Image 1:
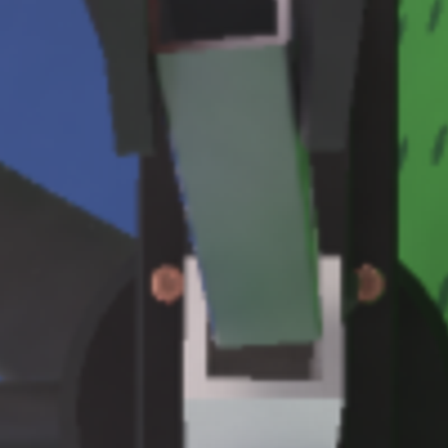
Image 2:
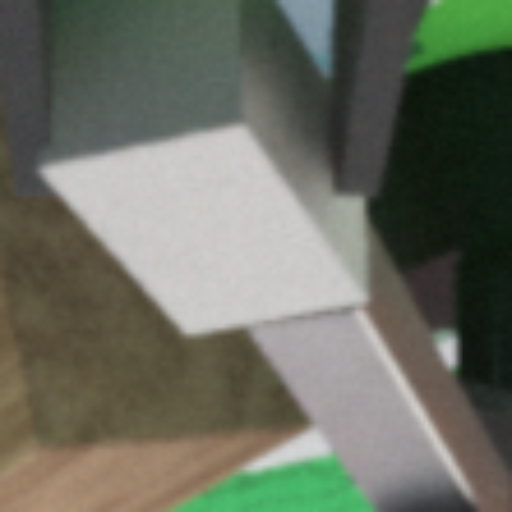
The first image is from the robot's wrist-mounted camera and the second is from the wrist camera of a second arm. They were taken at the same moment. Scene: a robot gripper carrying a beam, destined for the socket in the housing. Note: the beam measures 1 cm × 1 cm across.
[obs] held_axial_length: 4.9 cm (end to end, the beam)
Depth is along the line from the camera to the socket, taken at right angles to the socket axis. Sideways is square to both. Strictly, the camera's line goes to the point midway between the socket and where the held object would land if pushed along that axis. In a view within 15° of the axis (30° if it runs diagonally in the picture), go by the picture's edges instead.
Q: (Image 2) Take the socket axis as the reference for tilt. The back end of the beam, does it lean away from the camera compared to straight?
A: No

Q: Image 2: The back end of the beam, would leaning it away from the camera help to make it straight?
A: Yes

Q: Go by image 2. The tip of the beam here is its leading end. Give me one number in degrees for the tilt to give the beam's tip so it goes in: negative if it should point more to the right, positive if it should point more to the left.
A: +2.9°

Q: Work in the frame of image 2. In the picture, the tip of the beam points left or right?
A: right

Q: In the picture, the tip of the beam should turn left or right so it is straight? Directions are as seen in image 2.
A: left
